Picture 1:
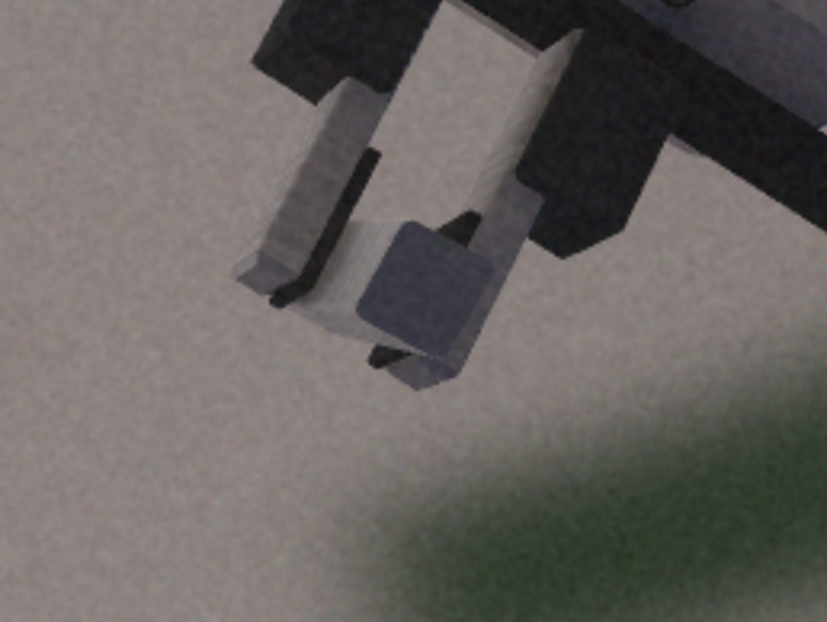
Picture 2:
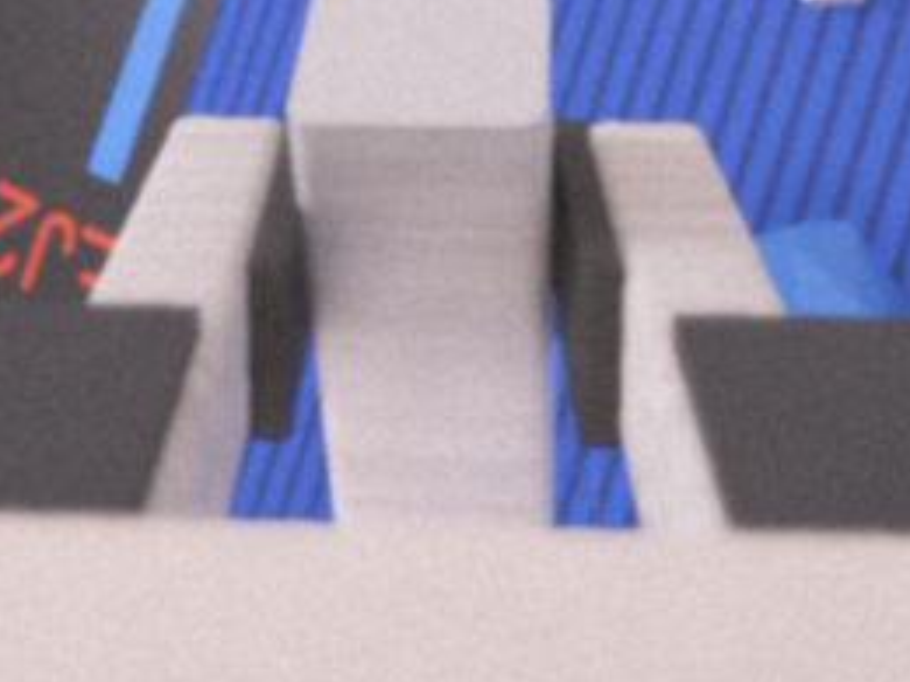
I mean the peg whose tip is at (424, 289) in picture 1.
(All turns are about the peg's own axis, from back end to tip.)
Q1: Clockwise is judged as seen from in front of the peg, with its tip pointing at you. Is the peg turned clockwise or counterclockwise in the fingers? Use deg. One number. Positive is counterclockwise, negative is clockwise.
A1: 4
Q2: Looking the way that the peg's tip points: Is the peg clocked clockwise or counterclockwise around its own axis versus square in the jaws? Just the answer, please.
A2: Clockwise
